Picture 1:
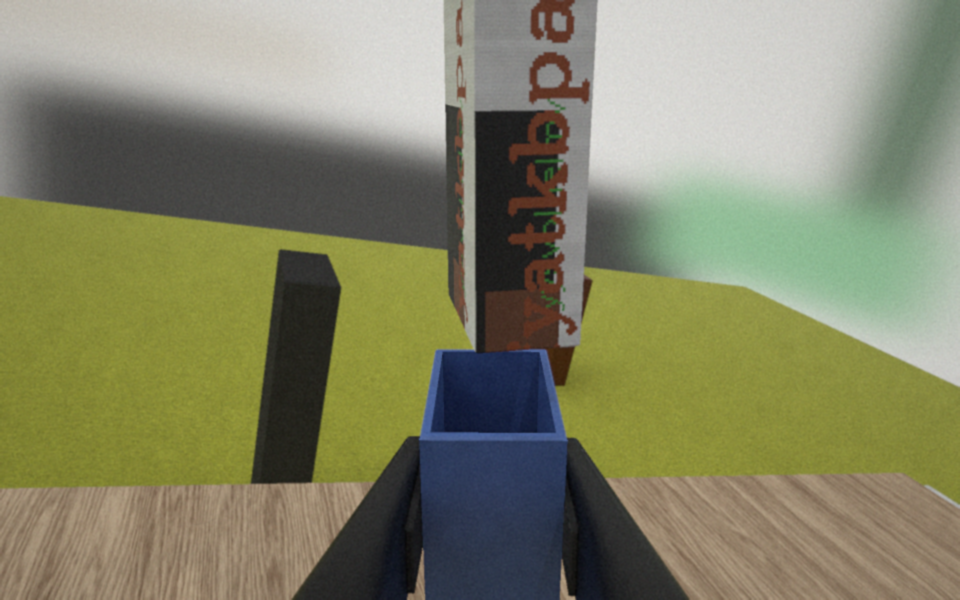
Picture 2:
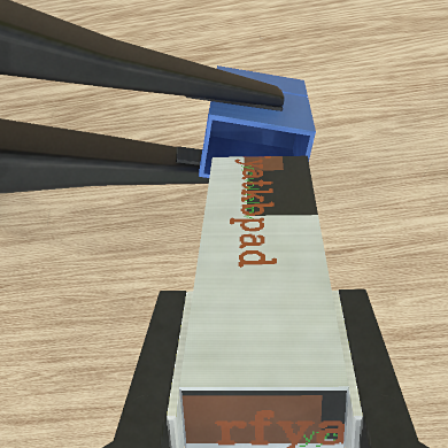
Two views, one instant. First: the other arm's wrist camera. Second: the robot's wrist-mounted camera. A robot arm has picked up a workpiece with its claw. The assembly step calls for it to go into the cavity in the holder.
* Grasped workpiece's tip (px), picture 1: (507, 318)
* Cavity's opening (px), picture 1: (491, 386)
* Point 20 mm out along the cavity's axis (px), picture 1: (492, 272)
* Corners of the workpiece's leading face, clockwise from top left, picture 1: (448, 296), (531, 291), (579, 346), (475, 354)
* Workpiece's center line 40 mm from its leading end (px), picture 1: (510, 60)
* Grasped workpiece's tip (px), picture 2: (260, 180)
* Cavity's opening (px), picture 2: (256, 155)
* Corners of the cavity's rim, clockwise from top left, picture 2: (212, 119), (310, 135), (297, 188), (203, 173)
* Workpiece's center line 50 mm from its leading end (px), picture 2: (262, 284)
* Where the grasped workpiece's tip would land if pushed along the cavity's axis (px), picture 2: (260, 163)
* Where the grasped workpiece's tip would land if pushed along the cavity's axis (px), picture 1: (506, 382)
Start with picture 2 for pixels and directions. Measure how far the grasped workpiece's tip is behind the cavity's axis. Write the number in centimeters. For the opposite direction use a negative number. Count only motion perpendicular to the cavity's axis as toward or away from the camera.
0.27
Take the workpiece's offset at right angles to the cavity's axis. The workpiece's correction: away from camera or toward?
Toward the camera.
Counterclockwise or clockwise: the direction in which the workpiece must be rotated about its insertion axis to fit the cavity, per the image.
clockwise
